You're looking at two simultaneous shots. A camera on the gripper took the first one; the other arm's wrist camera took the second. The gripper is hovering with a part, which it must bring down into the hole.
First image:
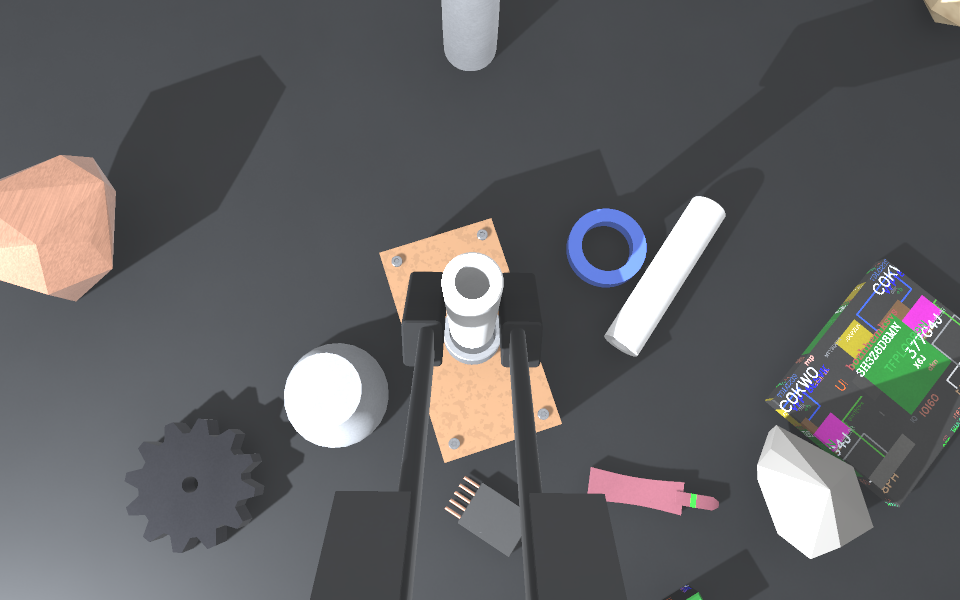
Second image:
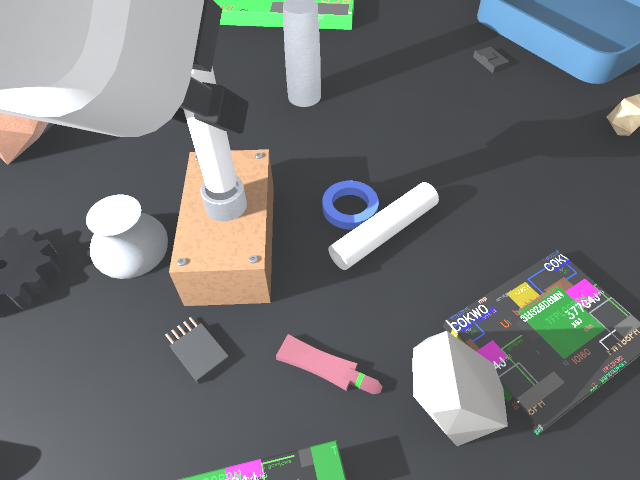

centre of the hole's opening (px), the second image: (221, 187)
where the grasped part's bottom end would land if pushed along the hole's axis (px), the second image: (222, 186)
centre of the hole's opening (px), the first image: (472, 330)
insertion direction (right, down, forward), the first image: [-0.01, 0.19, 0.98]
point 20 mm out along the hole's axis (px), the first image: (473, 321)
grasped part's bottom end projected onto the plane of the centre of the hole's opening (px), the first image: (472, 327)
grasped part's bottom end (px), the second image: (221, 181)
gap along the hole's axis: 0.0034 m
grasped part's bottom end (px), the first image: (472, 326)
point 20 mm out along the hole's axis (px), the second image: (214, 158)
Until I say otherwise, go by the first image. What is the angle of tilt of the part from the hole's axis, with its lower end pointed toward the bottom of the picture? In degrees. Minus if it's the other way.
-0.1
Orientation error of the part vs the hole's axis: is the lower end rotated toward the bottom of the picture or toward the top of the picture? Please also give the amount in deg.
up, 0.1 deg
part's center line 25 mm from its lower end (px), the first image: (472, 314)
